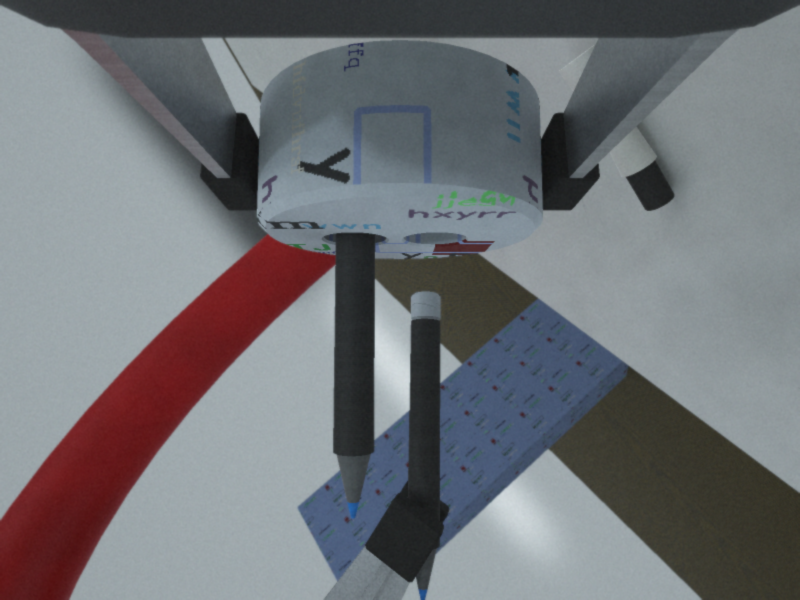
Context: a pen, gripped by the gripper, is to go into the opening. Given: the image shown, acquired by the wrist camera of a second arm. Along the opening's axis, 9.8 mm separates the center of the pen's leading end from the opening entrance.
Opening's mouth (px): (434, 240)
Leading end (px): (425, 294)
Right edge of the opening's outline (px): (466, 239)
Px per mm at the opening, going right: 3.8
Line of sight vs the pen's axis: 76 degrees
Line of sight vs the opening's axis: 78 degrees
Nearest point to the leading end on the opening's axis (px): (434, 277)
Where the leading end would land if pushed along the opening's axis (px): (425, 267)
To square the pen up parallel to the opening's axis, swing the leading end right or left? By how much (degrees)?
1 degree left
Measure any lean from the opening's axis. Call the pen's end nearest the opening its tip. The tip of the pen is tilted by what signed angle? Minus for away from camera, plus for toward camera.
-8°
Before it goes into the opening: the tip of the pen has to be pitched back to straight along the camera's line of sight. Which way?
Toward the lens
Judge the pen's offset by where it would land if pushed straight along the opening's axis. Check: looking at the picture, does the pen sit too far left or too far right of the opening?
Too far left
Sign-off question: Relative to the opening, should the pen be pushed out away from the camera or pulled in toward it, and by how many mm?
In toward the camera, 44.7 mm
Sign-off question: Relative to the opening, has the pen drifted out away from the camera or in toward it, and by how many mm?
Out away from the camera, 44.7 mm
